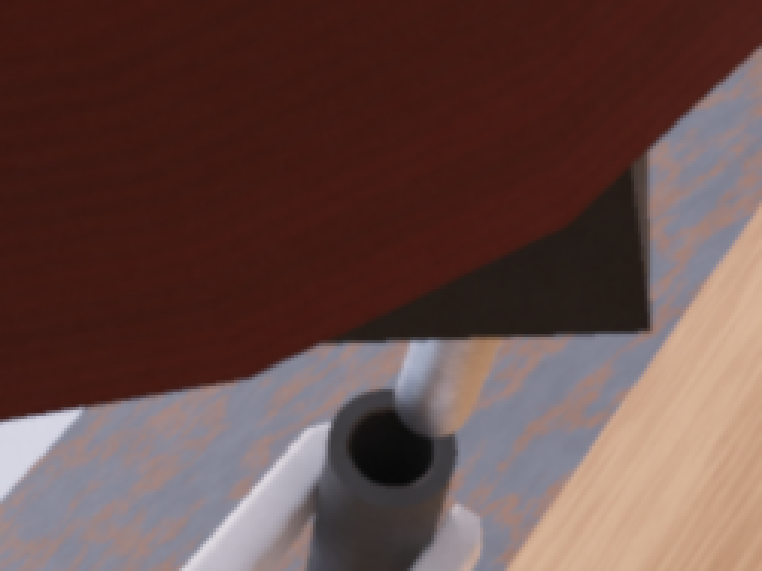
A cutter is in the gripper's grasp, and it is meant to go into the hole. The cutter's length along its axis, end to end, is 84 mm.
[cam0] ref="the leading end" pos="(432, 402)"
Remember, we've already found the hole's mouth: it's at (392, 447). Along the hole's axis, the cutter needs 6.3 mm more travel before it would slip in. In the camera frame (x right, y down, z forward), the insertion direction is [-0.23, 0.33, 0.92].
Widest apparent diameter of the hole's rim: 86 px
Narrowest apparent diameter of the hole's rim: 76 px
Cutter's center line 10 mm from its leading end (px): (447, 363)
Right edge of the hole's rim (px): (434, 458)
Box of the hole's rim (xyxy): [350, 409, 435, 486]
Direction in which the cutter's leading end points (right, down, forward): [-0.24, 0.19, 0.95]
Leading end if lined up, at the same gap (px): (400, 414)

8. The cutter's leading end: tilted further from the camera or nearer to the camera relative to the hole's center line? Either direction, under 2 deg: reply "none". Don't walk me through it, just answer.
Further

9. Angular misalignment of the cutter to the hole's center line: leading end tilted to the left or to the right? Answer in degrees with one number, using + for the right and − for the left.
-2

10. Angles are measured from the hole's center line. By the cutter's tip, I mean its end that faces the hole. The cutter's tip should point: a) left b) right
b

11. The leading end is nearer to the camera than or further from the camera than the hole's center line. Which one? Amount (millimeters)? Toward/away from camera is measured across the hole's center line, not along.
Further, 1.9 mm

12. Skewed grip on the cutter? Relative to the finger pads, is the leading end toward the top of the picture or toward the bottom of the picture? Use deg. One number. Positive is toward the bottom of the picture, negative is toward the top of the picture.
-8

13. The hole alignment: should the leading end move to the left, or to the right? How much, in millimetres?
Left, 2.3 mm

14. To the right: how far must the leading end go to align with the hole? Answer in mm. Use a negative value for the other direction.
-2.3
